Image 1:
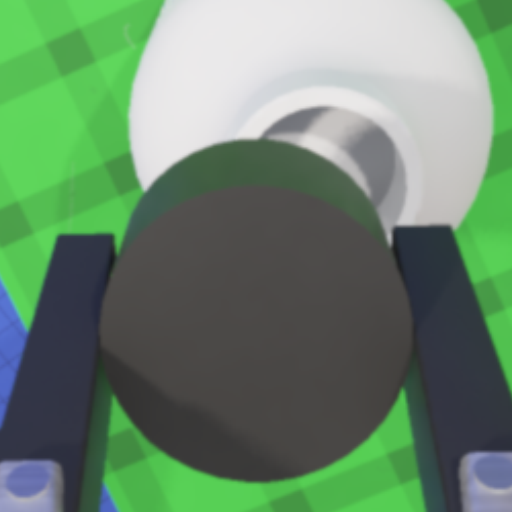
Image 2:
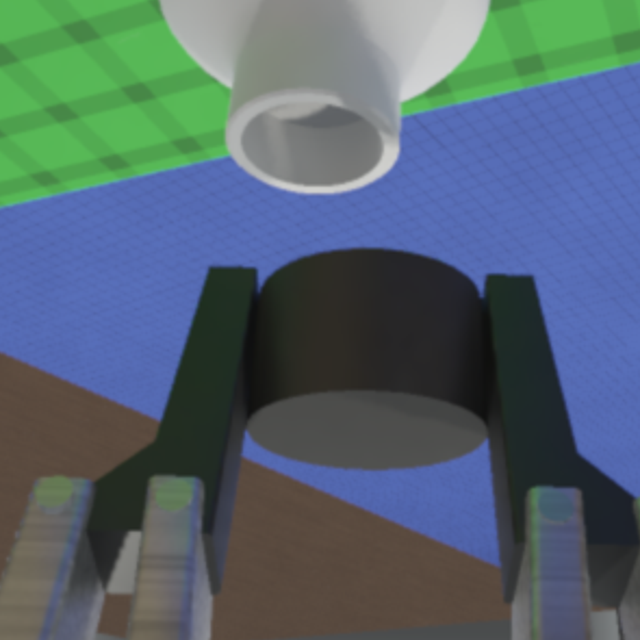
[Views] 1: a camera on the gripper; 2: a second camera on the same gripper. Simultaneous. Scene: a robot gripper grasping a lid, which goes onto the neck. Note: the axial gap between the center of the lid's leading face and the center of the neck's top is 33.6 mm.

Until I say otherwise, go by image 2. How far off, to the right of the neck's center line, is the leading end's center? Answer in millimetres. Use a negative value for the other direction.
+12.0

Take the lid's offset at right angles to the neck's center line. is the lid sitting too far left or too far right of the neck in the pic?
too far right

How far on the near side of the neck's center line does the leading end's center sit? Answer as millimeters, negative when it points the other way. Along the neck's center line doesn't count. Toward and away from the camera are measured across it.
+2.0

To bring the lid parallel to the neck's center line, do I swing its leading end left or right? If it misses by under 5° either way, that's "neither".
neither

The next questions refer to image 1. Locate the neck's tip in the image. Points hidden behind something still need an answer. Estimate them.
(324, 186)

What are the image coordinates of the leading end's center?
(254, 269)

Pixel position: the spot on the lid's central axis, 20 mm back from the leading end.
(255, 325)

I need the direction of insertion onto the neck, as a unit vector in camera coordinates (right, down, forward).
[0.03, -0.16, 0.99]

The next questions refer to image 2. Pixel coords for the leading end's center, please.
(370, 301)

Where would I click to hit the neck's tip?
(312, 147)

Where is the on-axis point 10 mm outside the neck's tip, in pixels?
(309, 190)

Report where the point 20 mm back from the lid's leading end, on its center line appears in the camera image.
(367, 413)

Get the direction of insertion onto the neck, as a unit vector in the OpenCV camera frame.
[0.02, -0.83, 0.56]

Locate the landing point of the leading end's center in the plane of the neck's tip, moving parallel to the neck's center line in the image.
(374, 144)

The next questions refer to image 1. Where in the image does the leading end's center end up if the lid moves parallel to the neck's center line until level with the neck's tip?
(252, 196)
